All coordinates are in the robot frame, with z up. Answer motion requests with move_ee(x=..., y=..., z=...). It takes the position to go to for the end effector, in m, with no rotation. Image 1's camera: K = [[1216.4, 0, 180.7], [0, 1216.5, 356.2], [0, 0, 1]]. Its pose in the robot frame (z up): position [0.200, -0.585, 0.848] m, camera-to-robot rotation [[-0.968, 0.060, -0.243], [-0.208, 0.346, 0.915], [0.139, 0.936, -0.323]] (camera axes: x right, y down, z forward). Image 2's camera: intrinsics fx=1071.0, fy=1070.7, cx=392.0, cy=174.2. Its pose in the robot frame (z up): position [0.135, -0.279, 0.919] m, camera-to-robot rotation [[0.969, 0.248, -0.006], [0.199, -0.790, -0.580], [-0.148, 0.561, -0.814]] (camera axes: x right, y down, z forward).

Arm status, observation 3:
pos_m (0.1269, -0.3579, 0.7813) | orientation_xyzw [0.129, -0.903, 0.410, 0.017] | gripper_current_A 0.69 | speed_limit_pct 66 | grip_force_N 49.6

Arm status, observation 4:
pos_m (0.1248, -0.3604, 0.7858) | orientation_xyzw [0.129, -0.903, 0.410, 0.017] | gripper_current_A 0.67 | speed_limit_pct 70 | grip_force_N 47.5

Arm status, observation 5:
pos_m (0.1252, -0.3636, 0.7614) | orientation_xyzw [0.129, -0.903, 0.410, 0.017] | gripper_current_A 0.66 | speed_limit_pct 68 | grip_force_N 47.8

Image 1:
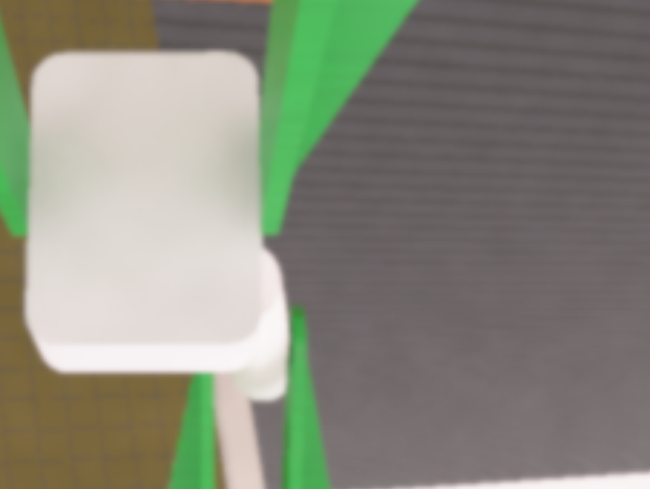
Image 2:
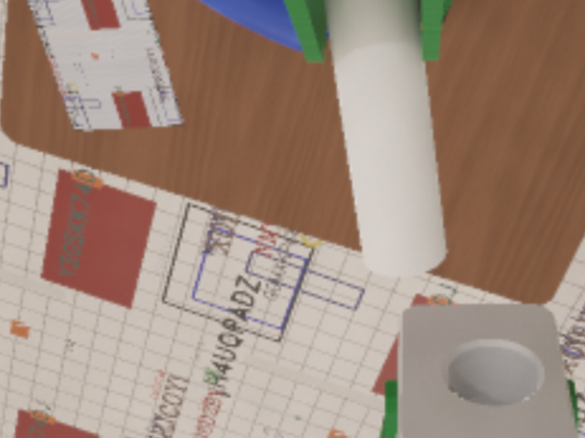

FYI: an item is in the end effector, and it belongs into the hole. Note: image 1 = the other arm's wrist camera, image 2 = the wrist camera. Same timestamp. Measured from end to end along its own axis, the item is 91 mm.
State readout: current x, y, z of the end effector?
(0.1252, -0.3636, 0.7614)

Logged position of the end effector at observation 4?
(0.1248, -0.3604, 0.7858)
